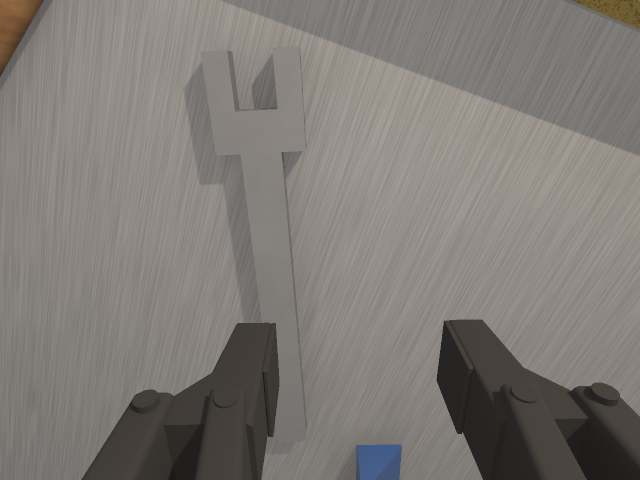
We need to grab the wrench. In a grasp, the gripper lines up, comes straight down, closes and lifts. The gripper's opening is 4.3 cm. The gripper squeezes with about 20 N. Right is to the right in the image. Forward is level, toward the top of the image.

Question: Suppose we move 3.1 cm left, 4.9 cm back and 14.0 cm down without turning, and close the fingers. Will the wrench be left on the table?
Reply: No

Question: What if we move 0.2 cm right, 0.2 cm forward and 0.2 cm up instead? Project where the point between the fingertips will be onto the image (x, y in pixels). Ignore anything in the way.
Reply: [369, 352]

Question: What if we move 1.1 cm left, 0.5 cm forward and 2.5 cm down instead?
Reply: [316, 289]
